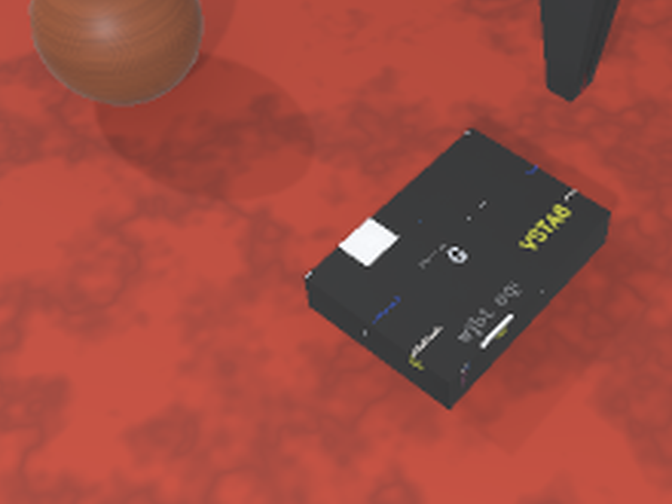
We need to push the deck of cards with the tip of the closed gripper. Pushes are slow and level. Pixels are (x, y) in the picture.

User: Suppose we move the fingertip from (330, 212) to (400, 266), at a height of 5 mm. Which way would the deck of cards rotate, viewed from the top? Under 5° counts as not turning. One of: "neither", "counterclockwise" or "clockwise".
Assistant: counterclockwise
